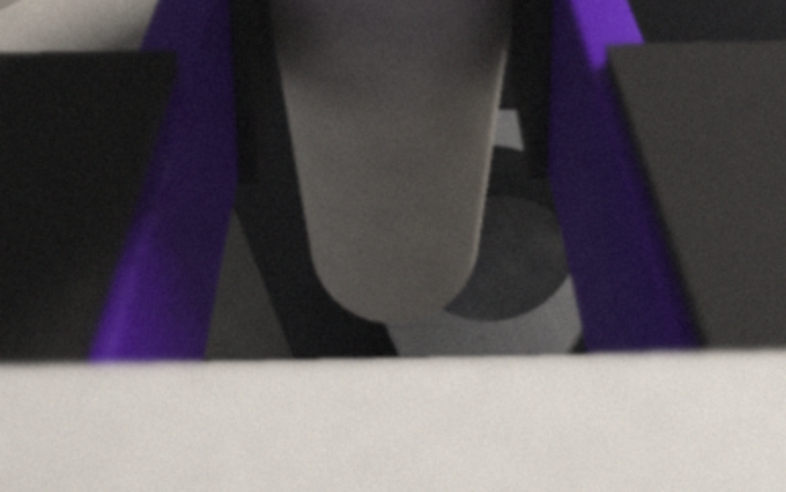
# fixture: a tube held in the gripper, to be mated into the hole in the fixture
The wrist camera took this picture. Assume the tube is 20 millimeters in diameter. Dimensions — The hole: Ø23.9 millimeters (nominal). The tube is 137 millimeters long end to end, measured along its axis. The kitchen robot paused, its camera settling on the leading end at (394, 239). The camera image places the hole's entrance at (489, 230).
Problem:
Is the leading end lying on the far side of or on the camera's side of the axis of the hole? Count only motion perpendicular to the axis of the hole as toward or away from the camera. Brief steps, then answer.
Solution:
Leading end at (394, 239), hole at (489, 230)
Gap along the axis ≈ 16.3 mm
Pushed straight in, it lands at (411, 280)
Its miss has a component of 20.9 px towards the camera
Scale that way ≈ 7.45 px/mm
Offset = 20.9 / 7.45 = 2.8 mm
=> Camera's side
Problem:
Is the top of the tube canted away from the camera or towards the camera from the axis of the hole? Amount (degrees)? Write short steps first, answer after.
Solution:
Leading end at (394, 239)
50 mm back along its center line: (392, 63)
If it were straight, that would be at (317, 62)
The difference has a component of 23.5 px towards the camera
At about 9.89 px/mm, that's 23.5 / 9.89 = 2.4 mm
Its top leans asin(2.4 / 50) = 3° that way, so its leading end points away from the camera
=> Towards, 3°
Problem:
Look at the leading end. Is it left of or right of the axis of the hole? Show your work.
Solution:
Leading end at (394, 239), hole at (489, 230)
Gap along the axis ≈ 16.3 mm
Pushed straight in, it lands at (411, 280)
Its miss has a component of 89.0 px left
Scale that way ≈ 7.68 px/mm
Offset = 89.0 / 7.68 = 11.6 mm
=> Left
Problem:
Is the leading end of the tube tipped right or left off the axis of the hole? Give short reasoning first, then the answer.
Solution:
Leading end at (394, 239)
50 mm back along its center line: (392, 63)
If it were straight, that would be at (317, 62)
The difference has a component of 70.8 px right
At about 11.1 px/mm, that's 70.8 / 11.1 = 6.4 mm
Its top leans asin(6.4 / 50) = 7° that way, so its leading end points left
=> Left
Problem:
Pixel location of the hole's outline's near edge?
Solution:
(519, 316)
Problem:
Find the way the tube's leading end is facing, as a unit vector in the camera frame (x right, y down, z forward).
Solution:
[-0.01, 0.51, 0.86]
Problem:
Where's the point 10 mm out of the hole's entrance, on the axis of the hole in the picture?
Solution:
(482, 204)
